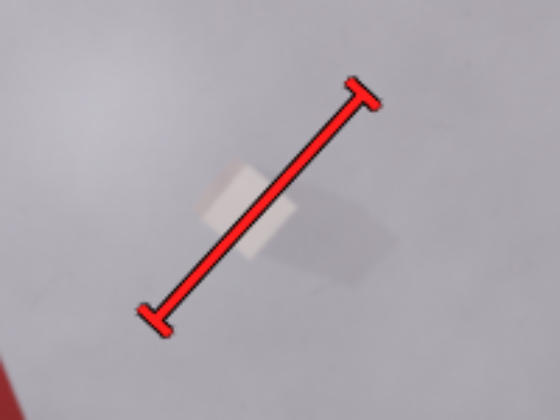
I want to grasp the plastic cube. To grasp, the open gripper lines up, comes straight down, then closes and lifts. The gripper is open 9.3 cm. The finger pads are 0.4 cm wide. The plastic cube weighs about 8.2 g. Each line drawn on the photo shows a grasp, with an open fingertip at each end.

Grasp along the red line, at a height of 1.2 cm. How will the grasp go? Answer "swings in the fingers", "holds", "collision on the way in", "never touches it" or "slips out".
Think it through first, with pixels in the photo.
Open fingertips: (155, 320) and (363, 94)
Way in: clear.
The fingers overlap it by 0.9 cm from their tips.
Width at the pads: 2.0 cm
Once gripped, the pads press on it head-on.
Weight: about 8.2 g
Center of mass: (241, 207), 0.4 cm horizontally from the middle of where it's gripped
The pads can hold that.
Answer: holds
